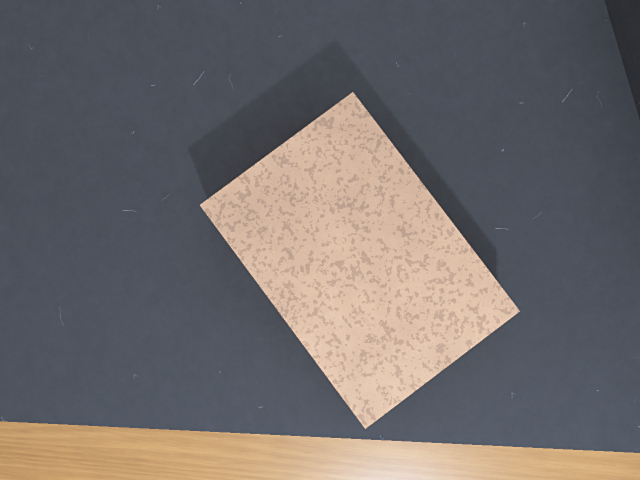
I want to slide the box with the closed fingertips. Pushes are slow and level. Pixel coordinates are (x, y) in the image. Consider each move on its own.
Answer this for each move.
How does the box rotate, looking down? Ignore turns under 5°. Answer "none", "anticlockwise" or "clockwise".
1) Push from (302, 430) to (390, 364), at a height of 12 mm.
anticlockwise
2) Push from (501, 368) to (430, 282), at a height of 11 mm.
anticlockwise
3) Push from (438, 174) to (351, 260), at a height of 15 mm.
none
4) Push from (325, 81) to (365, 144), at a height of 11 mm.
clockwise
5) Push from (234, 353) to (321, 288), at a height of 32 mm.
none
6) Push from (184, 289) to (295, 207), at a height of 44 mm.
clockwise
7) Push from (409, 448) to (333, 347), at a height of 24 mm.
clockwise
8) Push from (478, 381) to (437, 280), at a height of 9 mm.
anticlockwise
